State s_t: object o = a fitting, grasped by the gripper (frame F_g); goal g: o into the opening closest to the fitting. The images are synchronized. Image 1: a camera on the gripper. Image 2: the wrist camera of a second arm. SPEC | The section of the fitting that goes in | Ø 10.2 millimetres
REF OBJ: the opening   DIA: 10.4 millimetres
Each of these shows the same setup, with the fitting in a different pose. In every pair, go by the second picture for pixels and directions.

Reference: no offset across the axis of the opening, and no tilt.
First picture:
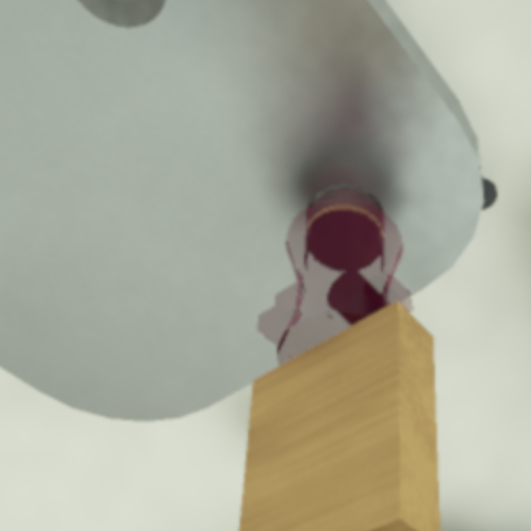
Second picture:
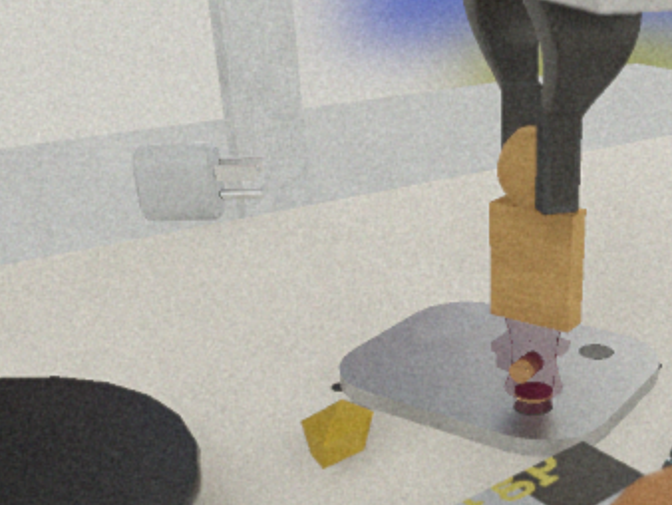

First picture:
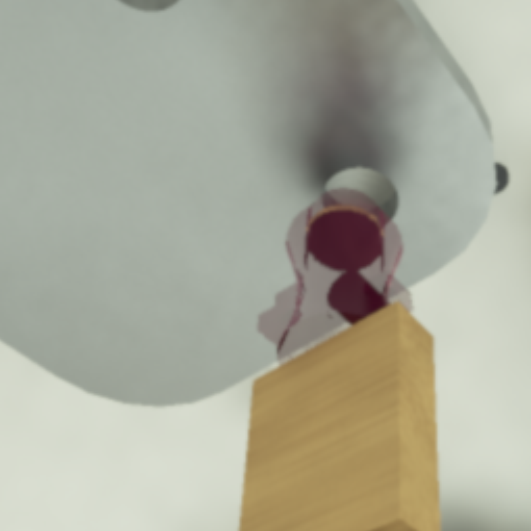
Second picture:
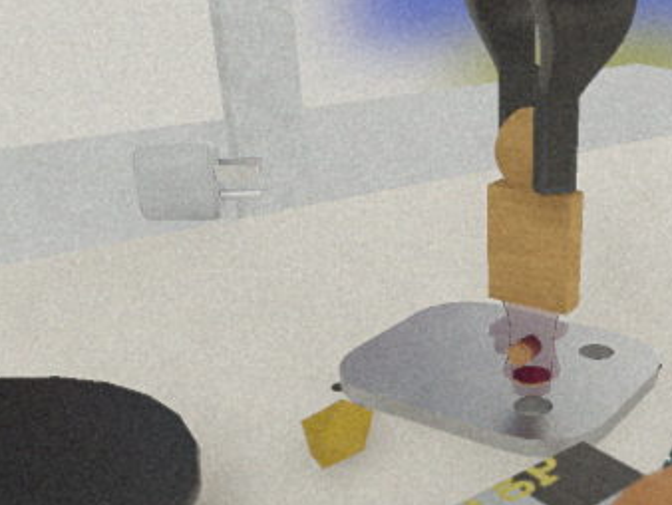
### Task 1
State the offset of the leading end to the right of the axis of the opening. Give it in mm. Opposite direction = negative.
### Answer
-1
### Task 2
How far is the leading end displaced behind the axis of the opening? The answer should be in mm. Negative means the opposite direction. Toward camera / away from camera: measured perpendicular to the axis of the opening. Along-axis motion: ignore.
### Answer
2
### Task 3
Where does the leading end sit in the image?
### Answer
(531, 388)

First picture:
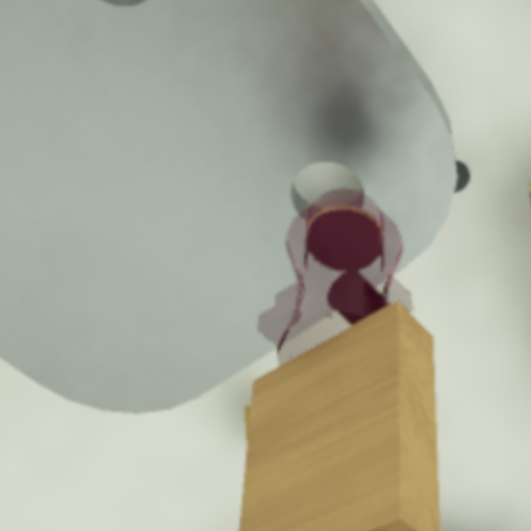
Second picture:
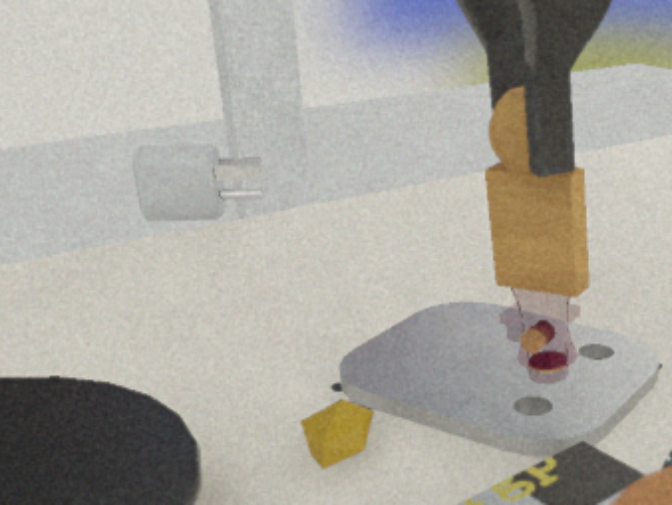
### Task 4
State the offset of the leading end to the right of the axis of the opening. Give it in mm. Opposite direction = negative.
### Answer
4
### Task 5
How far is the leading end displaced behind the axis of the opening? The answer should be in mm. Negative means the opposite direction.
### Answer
-1
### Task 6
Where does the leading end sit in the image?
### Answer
(548, 374)

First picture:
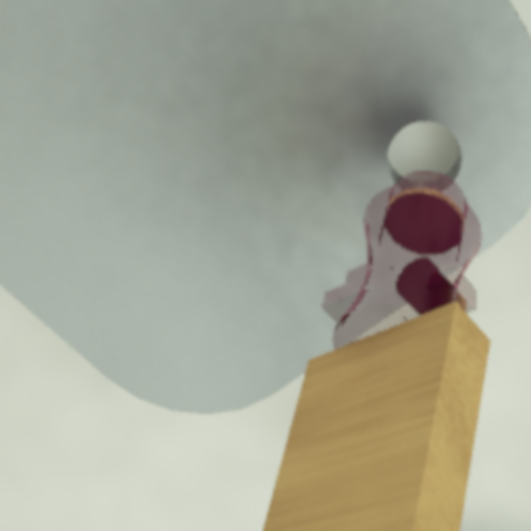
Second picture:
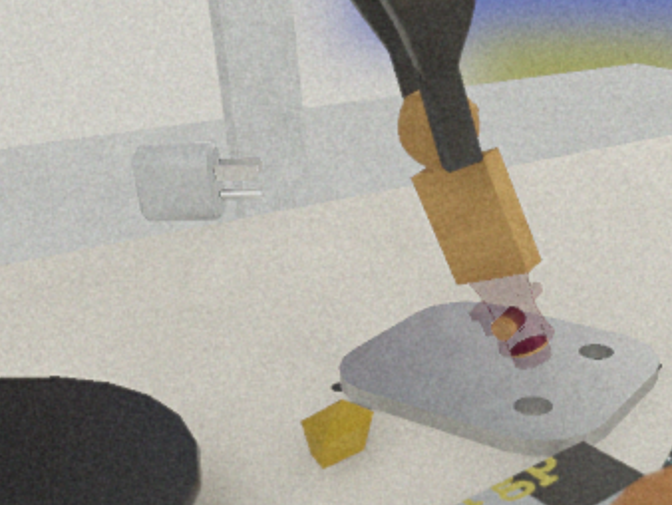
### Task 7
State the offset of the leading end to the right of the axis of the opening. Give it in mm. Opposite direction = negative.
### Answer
0
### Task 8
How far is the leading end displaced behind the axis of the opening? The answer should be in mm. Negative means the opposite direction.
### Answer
0
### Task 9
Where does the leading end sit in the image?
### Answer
(534, 359)

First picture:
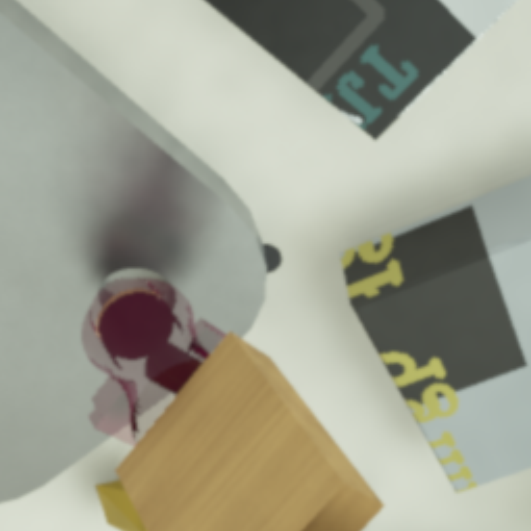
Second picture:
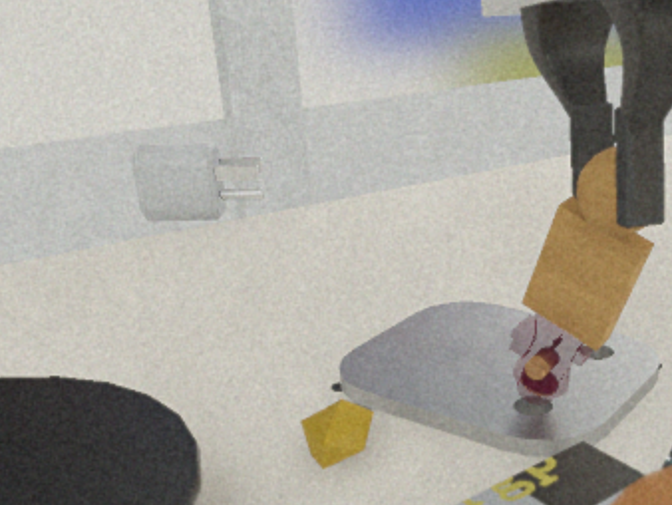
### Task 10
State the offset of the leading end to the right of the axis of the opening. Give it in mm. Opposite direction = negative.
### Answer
0
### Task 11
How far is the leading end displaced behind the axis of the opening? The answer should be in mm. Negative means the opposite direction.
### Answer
2
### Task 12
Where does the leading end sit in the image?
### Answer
(534, 391)

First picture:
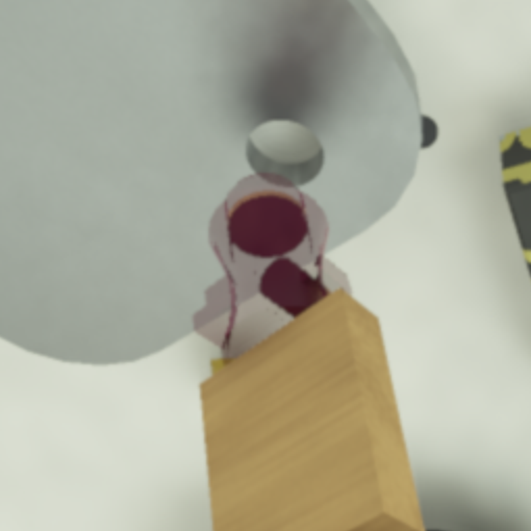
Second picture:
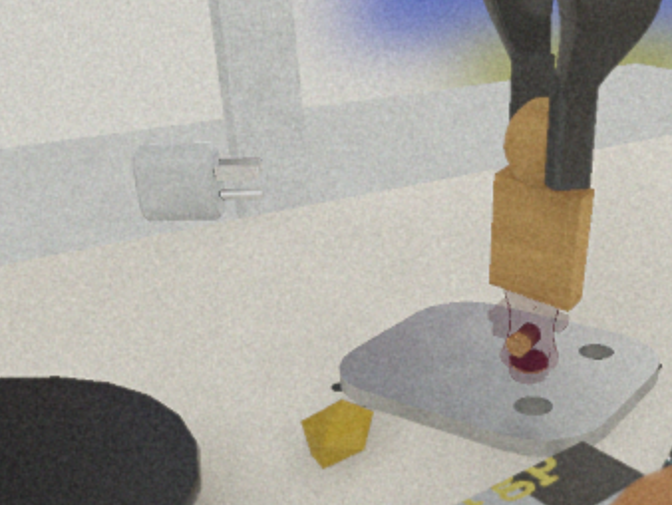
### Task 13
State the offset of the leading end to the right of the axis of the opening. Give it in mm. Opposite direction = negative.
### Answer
-1
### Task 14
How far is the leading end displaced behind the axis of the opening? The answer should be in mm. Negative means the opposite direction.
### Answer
2
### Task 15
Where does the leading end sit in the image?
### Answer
(528, 373)
